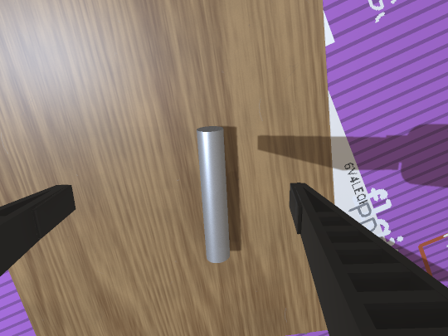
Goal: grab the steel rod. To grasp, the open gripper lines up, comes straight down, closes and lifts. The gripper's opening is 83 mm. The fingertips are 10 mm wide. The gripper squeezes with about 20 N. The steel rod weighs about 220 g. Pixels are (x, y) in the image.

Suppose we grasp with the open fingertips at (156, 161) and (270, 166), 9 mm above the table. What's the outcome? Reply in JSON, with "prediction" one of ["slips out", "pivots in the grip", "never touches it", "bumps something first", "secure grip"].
{"prediction": "secure grip"}
